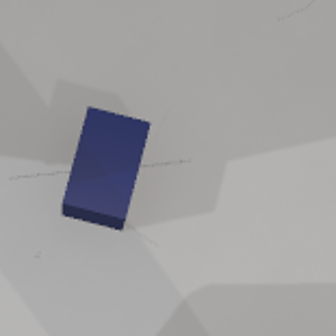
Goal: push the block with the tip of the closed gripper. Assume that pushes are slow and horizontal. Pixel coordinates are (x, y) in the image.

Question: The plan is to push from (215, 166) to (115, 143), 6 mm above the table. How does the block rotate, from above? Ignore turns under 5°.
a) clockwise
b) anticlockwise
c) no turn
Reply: b

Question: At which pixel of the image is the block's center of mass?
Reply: (105, 169)

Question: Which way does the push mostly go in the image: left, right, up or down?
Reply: left
